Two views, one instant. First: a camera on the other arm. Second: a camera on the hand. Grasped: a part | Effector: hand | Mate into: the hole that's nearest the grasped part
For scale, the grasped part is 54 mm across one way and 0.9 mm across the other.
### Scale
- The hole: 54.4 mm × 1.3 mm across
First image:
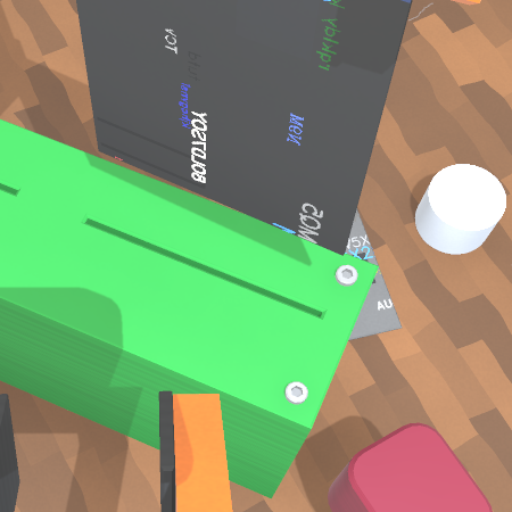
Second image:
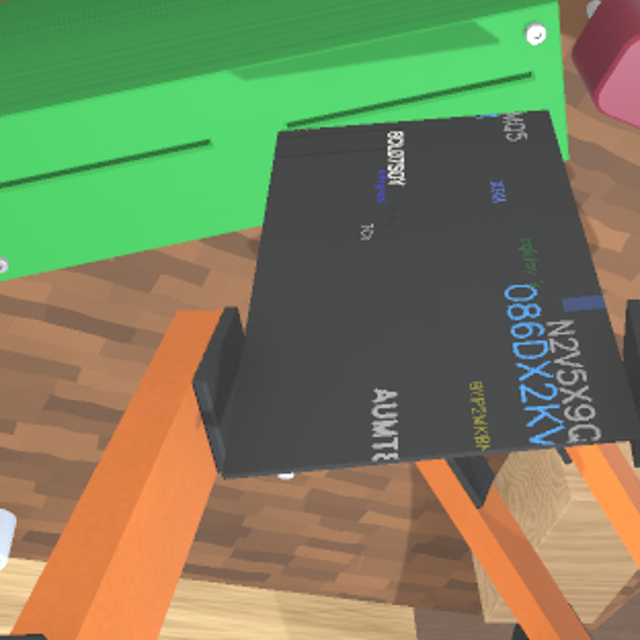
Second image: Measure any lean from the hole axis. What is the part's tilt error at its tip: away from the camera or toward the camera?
The tip is off by 3° away from the camera.

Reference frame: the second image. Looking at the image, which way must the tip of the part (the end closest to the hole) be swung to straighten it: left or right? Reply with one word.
left

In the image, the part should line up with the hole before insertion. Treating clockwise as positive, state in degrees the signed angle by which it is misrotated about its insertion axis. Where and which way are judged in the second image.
+5°

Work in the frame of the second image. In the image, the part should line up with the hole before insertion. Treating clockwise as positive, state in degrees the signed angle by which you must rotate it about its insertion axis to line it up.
-5°

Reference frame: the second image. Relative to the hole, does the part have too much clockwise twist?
Yes.

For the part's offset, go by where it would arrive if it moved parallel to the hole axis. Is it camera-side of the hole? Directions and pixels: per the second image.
Yes.

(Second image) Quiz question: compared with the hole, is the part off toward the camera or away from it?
Toward it
